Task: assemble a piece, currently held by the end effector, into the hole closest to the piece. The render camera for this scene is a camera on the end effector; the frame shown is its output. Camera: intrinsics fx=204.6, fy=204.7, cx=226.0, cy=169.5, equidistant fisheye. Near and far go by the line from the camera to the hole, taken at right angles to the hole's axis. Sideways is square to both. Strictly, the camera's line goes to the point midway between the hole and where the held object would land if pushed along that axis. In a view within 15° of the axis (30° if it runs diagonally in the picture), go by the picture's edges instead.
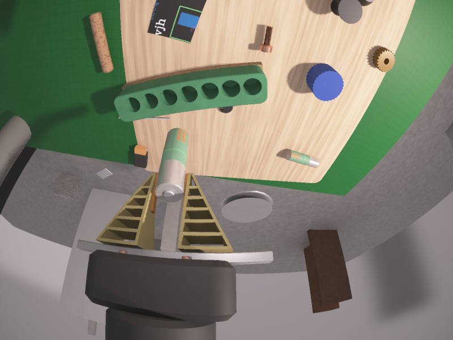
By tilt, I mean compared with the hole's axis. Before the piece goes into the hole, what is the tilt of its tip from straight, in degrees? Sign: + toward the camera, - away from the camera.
-5°
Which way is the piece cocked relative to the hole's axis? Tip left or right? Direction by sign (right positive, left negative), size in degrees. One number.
-4
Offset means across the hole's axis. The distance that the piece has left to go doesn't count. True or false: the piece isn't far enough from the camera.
False
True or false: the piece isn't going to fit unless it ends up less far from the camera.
True
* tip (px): x=177, y=136
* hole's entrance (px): x=188, y=94
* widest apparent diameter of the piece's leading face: 21 px
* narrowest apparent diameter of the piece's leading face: 18 px
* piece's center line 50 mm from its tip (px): x=171, y=177
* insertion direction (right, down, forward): [-0.01, -0.71, 0.71]
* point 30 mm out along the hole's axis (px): x=183, y=106
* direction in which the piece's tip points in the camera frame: [-0.10, -0.66, 0.74]
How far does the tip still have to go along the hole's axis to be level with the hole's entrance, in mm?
Unclear at this size: roughly 66 to 91 mm. A closer look would help.
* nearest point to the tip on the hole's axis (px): x=176, y=128
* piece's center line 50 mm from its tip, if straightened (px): x=165, y=180
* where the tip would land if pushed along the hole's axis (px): x=189, y=100
